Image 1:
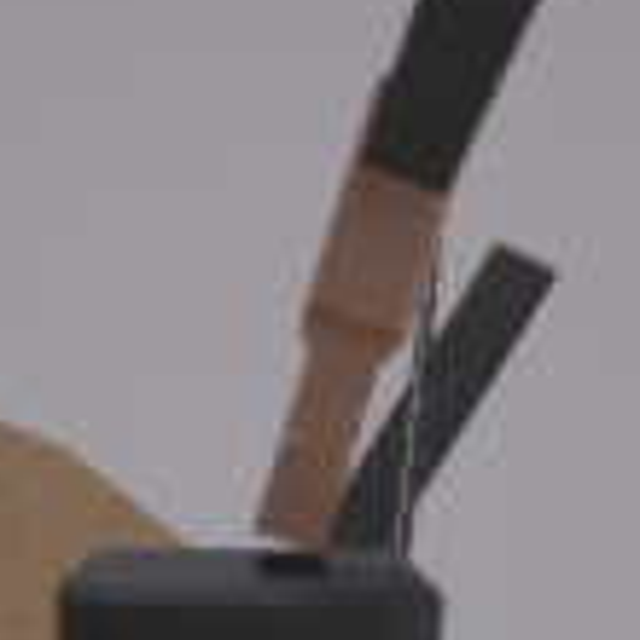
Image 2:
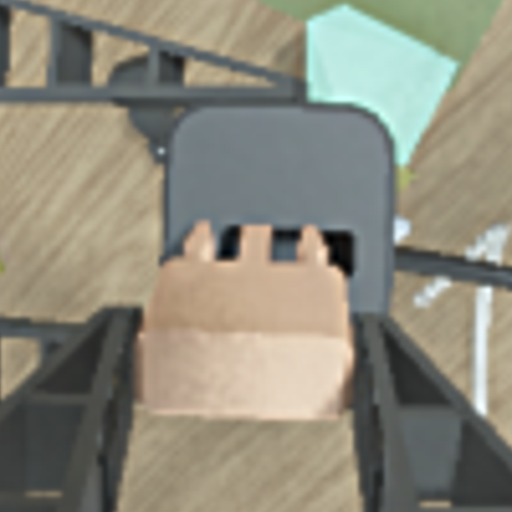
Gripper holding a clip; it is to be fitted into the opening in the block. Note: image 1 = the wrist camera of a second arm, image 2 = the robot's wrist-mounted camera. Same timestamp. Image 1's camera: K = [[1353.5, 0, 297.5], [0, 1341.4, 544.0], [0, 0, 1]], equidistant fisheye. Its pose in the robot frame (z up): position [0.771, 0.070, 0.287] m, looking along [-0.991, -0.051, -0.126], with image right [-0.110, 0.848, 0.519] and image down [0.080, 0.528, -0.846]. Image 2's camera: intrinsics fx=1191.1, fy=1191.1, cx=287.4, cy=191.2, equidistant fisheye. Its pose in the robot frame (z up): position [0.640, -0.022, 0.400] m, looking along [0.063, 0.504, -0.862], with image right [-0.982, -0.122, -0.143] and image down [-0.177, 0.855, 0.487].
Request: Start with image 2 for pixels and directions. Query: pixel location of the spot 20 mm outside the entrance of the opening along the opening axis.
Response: (273, 259)
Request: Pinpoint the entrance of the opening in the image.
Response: (287, 253)
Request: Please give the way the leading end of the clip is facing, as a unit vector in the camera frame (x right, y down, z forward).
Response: [0.01, -0.27, 0.96]
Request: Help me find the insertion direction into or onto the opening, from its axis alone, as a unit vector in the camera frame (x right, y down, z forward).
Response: [0.08, 0.02, 1.00]
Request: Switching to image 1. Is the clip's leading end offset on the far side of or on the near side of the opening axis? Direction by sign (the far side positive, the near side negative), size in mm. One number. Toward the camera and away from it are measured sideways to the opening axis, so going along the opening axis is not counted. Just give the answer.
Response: -3.9
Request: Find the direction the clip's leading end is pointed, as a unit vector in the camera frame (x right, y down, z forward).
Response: [-0.30, 0.95, 0.01]
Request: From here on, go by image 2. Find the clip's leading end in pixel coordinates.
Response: (256, 246)
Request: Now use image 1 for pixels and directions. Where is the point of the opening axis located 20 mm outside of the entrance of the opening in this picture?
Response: (295, 345)
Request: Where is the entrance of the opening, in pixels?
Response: (291, 563)
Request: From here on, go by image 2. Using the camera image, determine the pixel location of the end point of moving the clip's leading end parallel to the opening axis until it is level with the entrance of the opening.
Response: (258, 246)
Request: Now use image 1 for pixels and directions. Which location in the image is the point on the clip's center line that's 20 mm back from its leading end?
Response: (351, 328)
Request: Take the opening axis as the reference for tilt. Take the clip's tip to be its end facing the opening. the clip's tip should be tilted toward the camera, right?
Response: no
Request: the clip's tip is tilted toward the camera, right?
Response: yes
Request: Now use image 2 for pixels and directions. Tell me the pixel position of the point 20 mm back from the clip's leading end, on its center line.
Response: (250, 302)
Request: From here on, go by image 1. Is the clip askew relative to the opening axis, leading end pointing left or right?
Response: Left
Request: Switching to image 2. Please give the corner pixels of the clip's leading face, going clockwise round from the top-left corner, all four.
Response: (197, 221), (317, 226), (315, 271), (196, 266)
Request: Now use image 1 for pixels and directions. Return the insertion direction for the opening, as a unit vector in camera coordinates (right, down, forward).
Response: [-0.02, 0.99, 0.10]
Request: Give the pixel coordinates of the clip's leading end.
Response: (284, 541)
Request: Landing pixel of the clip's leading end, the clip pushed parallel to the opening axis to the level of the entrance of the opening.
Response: (284, 568)
